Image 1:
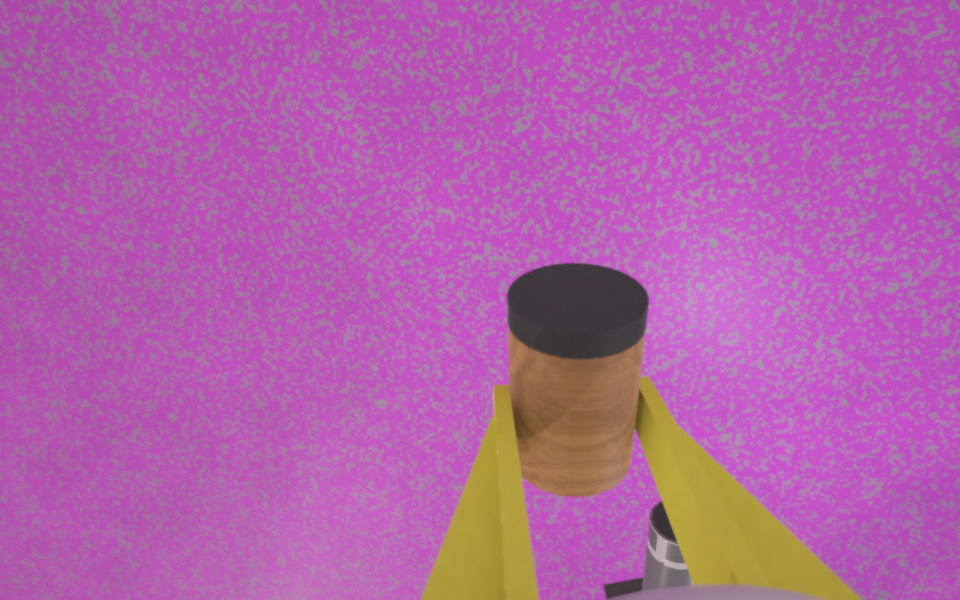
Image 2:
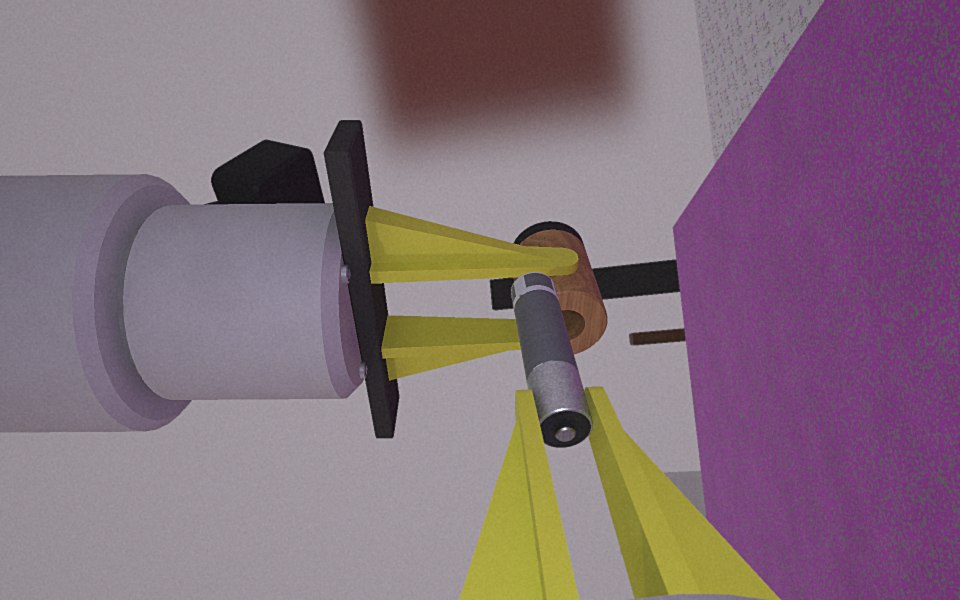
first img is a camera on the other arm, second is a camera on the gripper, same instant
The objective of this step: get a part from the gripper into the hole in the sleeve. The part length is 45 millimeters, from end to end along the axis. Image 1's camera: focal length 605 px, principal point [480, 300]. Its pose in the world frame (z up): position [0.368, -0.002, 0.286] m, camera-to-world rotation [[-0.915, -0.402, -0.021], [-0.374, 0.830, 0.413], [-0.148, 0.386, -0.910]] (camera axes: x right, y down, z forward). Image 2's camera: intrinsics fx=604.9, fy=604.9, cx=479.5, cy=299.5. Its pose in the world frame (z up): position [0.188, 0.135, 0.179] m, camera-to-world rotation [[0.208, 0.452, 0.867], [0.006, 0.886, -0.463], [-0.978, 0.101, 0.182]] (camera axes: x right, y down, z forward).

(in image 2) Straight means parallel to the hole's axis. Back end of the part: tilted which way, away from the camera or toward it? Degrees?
Toward the camera, 2°
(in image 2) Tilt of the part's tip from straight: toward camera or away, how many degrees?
Away, 2°
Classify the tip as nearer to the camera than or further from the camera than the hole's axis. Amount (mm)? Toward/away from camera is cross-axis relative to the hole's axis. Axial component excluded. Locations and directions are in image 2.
21 mm nearer
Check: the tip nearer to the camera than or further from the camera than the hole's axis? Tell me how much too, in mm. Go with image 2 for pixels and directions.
21 mm nearer
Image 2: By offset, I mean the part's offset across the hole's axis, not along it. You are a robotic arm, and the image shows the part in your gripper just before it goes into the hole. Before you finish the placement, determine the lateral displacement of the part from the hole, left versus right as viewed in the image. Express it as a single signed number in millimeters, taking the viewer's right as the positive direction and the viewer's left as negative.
-6 mm
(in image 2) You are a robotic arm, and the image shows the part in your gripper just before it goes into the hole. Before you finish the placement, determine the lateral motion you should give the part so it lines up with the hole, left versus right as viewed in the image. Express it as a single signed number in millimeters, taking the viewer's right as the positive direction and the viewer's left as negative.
+6 mm
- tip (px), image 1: [678, 519]
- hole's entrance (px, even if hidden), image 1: [569, 452]
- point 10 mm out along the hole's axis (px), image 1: [568, 488]
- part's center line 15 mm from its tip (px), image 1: [671, 569]
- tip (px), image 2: [532, 289]
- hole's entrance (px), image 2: [564, 326]
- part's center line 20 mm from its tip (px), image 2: [545, 343]
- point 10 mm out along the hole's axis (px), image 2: [570, 351]
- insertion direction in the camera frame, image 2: [-0.05, -0.61, 0.79]
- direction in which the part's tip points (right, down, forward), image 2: [-0.06, -0.59, 0.81]
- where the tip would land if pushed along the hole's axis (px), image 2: [528, 269]
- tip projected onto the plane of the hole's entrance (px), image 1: [684, 487]
